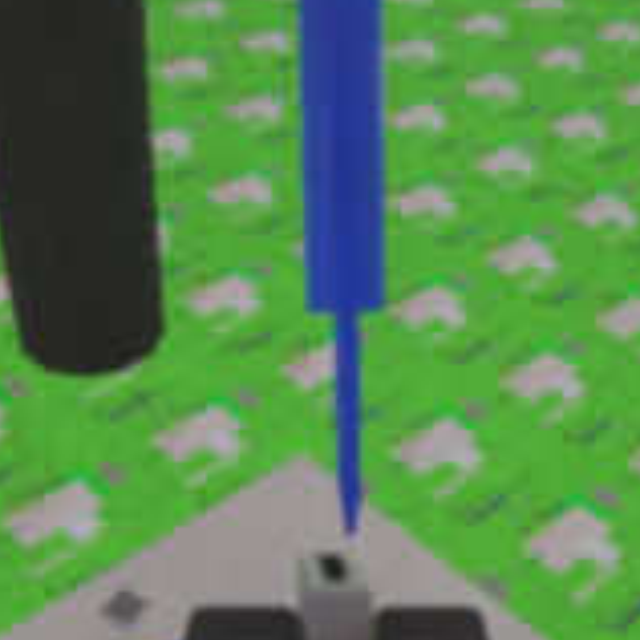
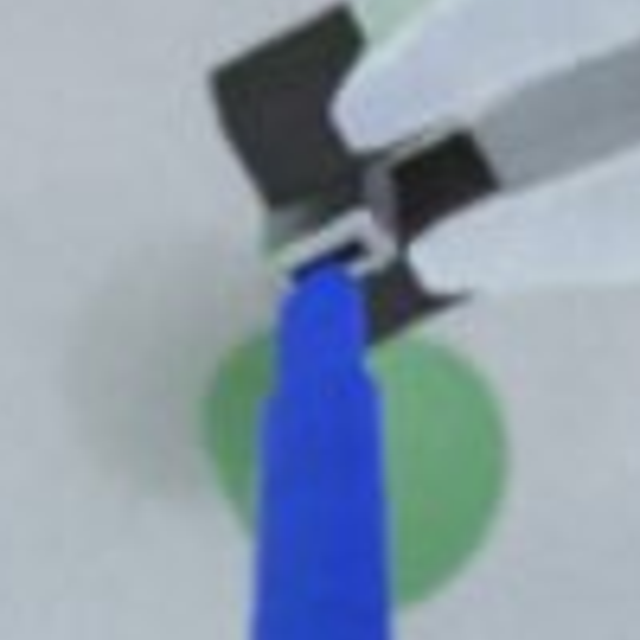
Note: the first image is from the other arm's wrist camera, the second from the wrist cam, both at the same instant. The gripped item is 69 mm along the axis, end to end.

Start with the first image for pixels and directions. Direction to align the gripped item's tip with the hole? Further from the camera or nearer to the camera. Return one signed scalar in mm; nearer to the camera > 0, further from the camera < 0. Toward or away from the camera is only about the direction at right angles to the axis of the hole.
0
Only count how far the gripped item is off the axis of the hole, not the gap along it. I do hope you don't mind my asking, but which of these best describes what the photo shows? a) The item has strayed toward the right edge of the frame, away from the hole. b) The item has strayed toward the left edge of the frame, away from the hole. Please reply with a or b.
a
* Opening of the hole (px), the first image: (333, 567)
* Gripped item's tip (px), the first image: (349, 531)
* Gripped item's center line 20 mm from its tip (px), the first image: (344, 240)
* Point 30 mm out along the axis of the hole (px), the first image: (324, 123)
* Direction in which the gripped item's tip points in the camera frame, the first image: [0.02, 0.97, 0.24]
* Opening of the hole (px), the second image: (328, 263)
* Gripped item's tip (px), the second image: (320, 271)
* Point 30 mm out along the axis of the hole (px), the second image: (330, 552)
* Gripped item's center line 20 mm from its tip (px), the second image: (320, 453)
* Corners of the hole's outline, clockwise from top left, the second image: (285, 272), (357, 234), (371, 253), (299, 291)
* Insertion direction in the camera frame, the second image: [0.00, -0.50, 0.87]
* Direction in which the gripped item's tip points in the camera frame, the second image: [0.00, -0.50, 0.87]
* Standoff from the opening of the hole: 3 mm
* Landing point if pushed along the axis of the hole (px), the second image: (320, 250)
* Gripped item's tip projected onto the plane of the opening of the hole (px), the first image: (349, 567)
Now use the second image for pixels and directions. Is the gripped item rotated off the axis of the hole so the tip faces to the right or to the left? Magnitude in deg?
0°
